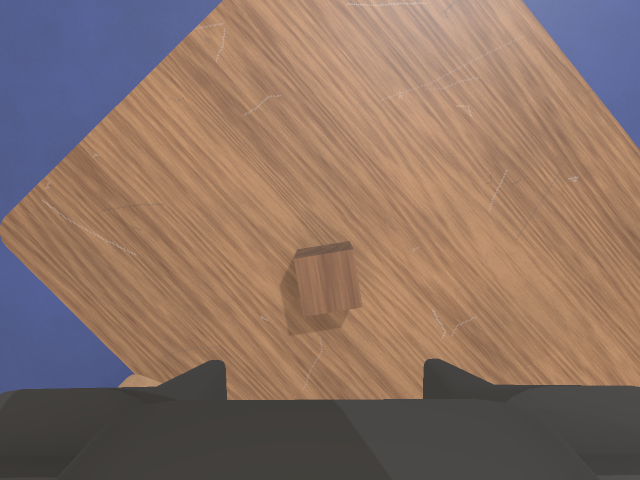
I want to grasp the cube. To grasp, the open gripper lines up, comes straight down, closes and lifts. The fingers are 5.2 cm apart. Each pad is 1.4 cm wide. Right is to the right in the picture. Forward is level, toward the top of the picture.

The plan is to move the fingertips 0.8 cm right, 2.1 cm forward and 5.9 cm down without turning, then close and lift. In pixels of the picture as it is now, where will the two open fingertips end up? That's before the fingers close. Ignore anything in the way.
(277, 264) and (409, 263)

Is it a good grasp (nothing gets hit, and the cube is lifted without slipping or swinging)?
Yes.
